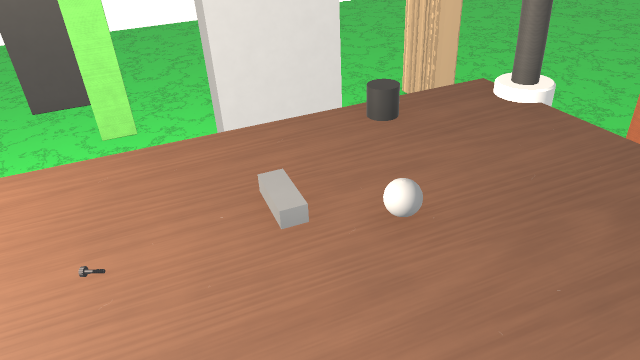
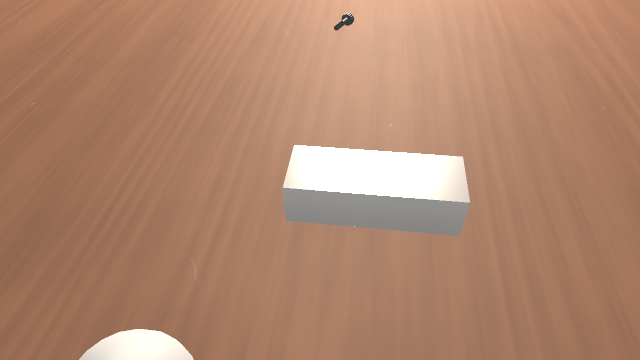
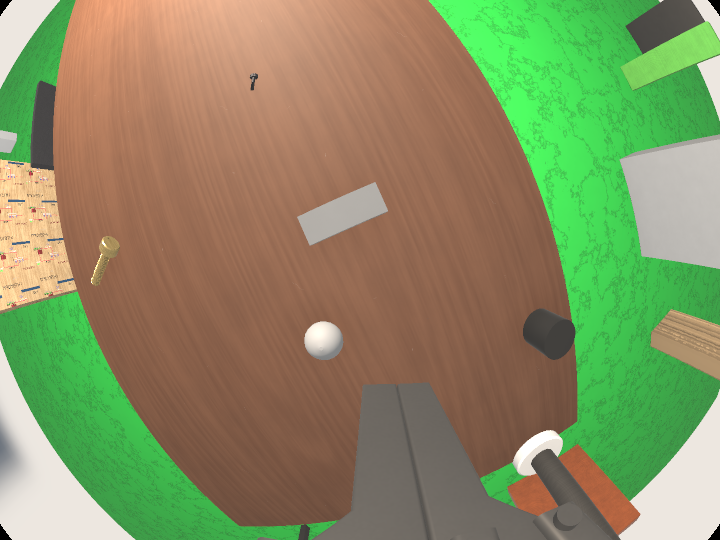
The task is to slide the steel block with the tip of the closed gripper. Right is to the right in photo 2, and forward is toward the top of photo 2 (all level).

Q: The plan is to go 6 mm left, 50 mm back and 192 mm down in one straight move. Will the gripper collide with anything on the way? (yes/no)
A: no
